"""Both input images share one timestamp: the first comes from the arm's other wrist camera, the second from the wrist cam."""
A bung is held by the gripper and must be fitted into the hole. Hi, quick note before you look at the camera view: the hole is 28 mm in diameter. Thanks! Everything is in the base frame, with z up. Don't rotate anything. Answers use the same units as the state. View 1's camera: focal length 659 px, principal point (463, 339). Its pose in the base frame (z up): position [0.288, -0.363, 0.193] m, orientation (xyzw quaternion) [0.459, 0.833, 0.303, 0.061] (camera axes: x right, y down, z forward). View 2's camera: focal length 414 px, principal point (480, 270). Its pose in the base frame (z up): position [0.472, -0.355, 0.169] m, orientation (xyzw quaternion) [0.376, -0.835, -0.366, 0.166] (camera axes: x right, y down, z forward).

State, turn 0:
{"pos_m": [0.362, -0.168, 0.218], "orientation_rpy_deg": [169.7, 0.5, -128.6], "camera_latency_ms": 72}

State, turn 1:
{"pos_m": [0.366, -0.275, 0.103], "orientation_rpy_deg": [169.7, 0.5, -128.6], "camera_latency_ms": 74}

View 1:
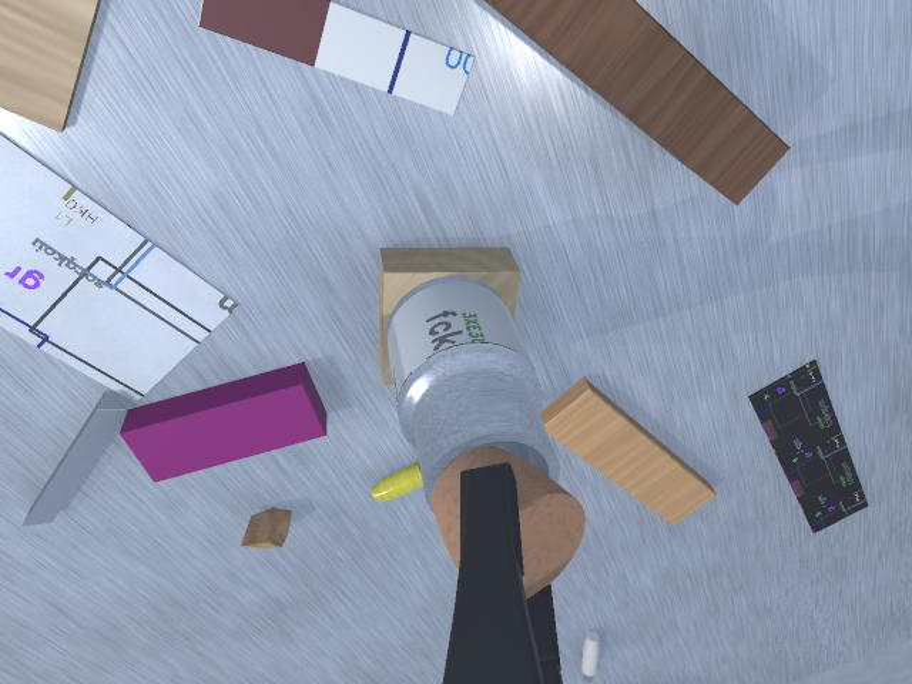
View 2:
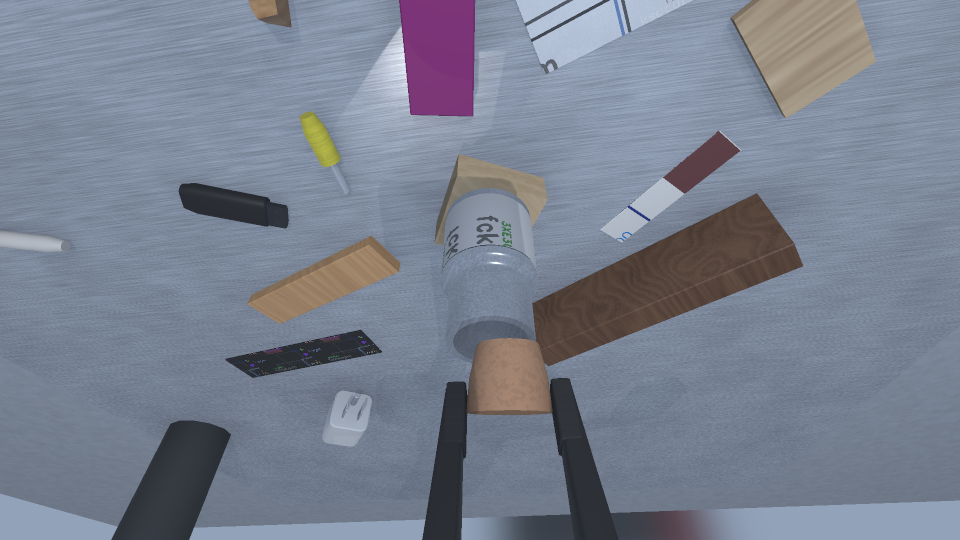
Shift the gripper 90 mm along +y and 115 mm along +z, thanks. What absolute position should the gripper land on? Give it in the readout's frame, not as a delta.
[0.366, -0.185, 0.218]
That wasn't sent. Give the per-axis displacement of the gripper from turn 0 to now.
[0.004, -0.107, -0.115]
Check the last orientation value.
[169.7, 0.5, -128.6]
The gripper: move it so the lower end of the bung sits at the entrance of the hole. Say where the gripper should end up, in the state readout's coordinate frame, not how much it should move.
[0.366, -0.268, 0.099]
